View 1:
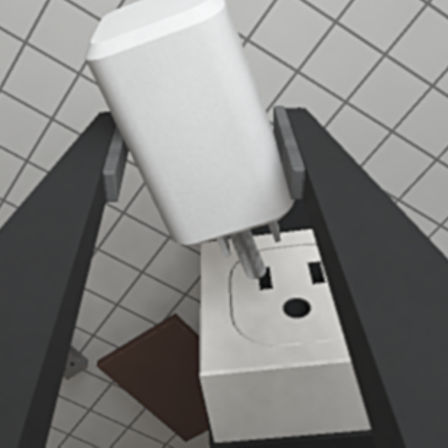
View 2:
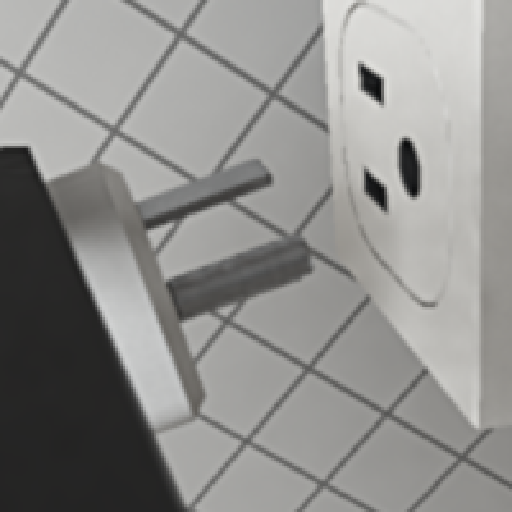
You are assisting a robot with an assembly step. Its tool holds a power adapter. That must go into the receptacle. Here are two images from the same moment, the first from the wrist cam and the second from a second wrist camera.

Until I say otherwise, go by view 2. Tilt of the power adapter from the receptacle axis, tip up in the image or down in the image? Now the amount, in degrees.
Up, 10.5°
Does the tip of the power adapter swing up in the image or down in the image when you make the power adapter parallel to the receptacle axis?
Down
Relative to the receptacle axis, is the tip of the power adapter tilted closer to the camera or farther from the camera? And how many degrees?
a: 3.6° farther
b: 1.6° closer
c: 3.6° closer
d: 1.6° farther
c
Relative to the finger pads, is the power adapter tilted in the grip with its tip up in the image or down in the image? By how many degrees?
Up, 19.1°
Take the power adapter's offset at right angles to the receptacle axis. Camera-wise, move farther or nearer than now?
Nearer
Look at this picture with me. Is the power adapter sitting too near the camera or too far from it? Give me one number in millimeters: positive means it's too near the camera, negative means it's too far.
-3.7 mm
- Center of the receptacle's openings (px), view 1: (293, 289)
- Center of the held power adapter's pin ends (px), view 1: (254, 255)
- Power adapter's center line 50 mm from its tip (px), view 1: (176, 69)
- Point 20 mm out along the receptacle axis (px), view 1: (284, 221)
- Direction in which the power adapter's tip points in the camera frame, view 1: [0.36, 0.85, 0.38]
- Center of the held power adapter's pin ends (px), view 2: (292, 232)
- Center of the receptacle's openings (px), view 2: (389, 151)
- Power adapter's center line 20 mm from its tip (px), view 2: (126, 293)
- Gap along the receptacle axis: 10.8 mm
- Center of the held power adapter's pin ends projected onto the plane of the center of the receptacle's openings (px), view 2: (389, 216)
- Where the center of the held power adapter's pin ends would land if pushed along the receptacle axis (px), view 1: (259, 291)
